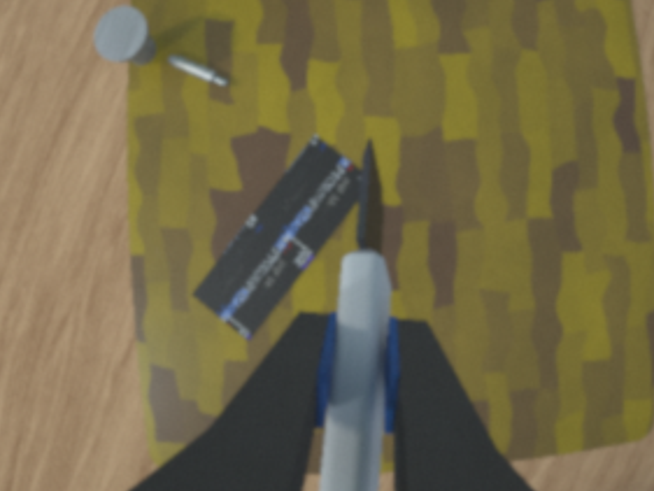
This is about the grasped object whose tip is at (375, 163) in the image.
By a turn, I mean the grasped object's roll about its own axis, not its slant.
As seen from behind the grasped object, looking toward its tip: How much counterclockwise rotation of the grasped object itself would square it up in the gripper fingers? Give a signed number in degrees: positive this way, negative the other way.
-11
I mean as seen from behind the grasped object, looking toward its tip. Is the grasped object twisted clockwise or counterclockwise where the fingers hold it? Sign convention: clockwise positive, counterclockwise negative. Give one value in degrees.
-11
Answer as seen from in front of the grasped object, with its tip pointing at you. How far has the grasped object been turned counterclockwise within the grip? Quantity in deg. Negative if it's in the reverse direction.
-11
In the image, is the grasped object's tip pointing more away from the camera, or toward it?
Away
